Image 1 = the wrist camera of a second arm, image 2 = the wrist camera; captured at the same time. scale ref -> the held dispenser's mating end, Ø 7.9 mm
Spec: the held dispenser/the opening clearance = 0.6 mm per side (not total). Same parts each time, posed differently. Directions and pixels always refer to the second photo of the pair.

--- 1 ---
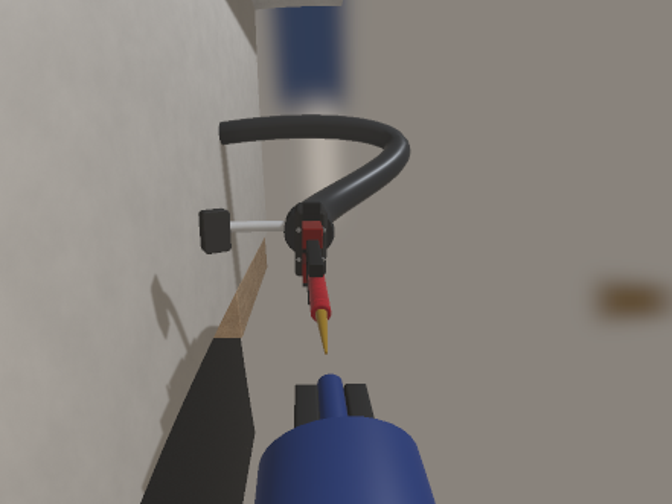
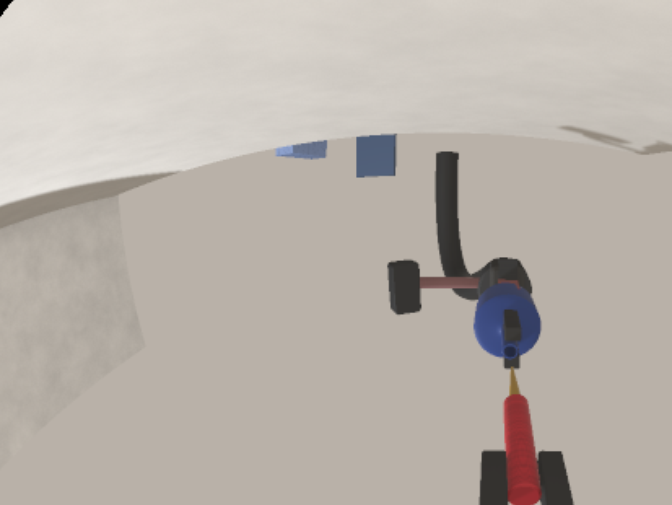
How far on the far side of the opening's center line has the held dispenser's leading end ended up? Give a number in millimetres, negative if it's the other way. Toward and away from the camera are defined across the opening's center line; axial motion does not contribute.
0

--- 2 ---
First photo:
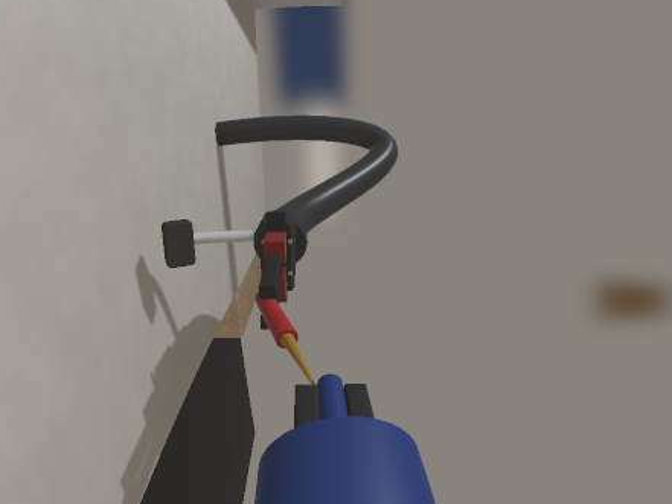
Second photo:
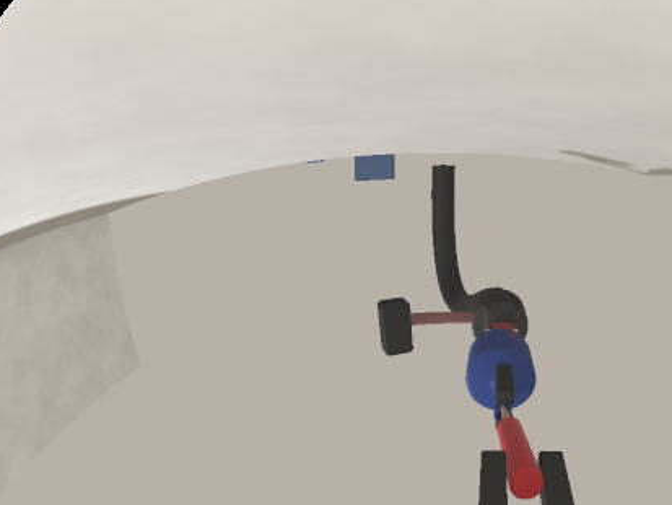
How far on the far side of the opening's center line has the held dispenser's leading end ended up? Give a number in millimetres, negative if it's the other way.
-8

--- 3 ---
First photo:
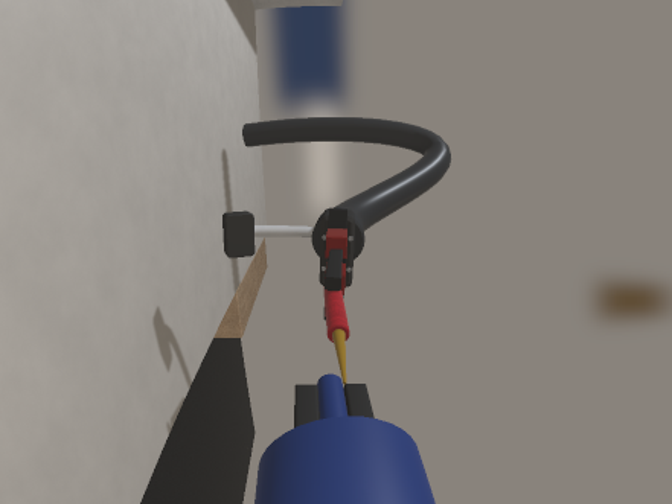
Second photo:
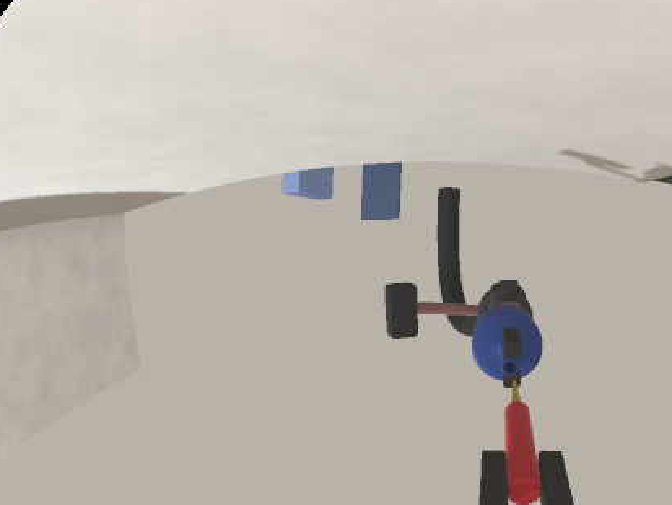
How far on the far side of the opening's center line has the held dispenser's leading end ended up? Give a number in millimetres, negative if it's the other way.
8

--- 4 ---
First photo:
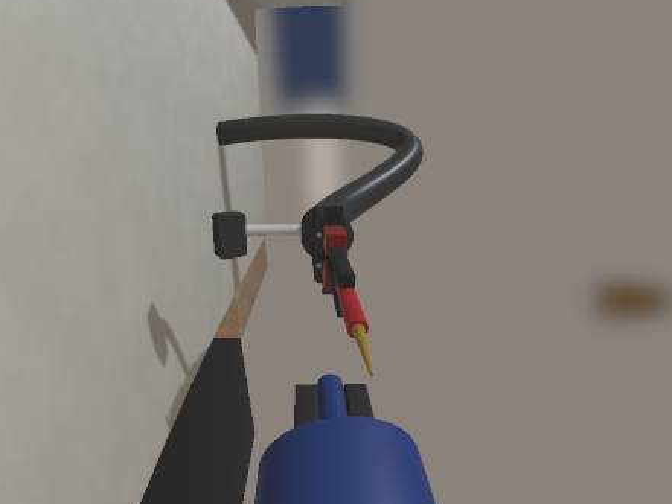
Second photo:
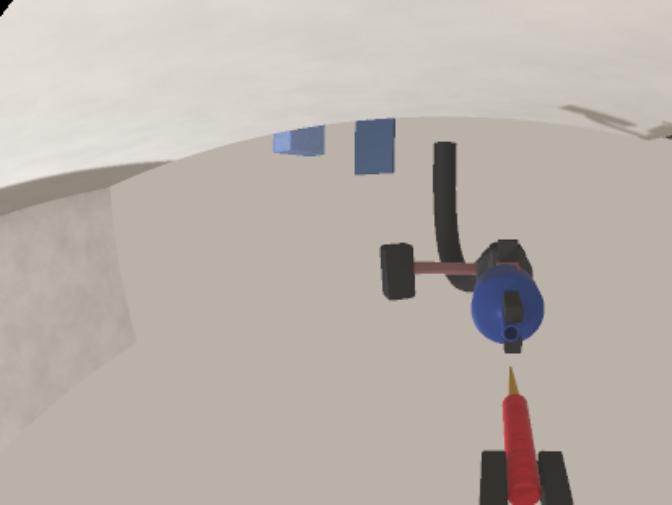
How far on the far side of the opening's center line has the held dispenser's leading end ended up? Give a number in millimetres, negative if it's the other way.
21

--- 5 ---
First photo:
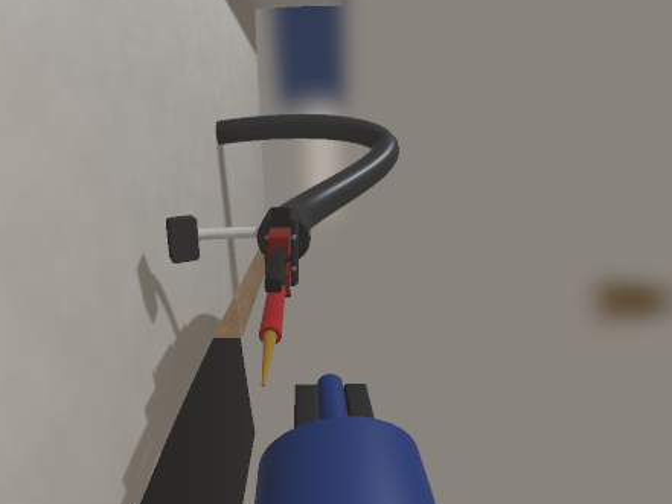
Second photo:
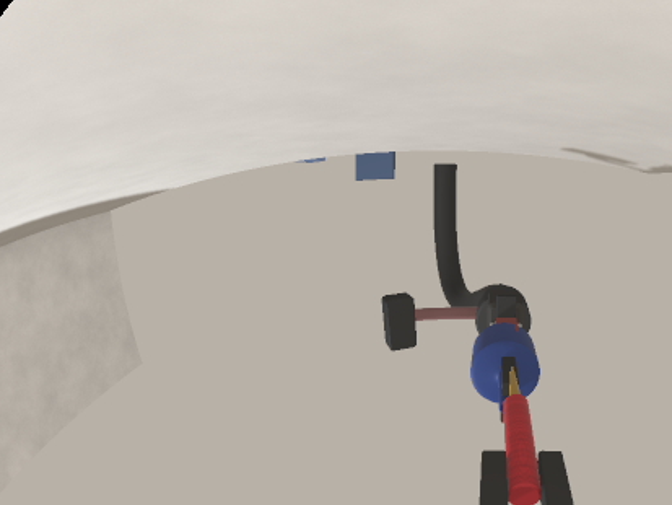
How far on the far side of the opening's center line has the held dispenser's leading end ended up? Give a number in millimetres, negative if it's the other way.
-31
